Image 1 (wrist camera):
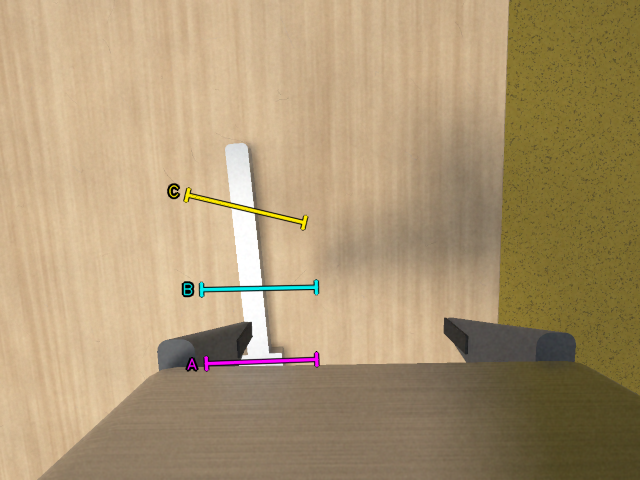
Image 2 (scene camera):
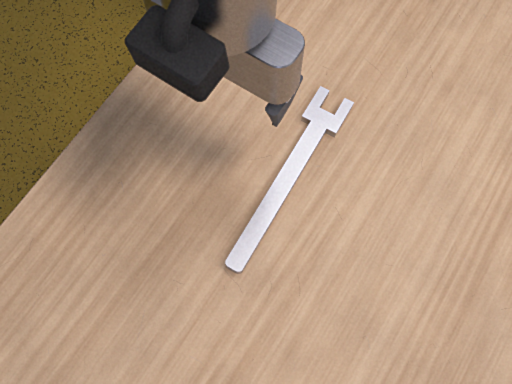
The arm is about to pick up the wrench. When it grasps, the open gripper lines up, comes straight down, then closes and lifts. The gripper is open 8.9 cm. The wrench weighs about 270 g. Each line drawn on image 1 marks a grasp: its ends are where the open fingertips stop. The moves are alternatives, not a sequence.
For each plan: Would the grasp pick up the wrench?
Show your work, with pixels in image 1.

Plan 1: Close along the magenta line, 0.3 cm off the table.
Open fingertips: (206, 363) and (316, 359)
Way in: clear.
The fingers overlap it by 0.6 cm from their tips.
Width at the pads: 3.5 cm
Once gripped, the pads press on it head-on.
Weight: about 270 g
Center of mass: (253, 287), 6.1 cm horizontally from the middle of where it's gripped
The pads can hold that.
Answer: Yes

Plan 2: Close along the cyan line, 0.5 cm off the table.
Open fingertips: (201, 289) and (316, 287)
Way in: clear.
The fingers overlap it by 0.5 cm from their tips.
Width at the pads: 1.6 cm
Once gripped, the pads press on it head-on.
Weight: about 270 g
Center of mass: (253, 287), 0.1 cm horizontally from the middle of where it's gripped
The pads can hold that.
Answer: Yes
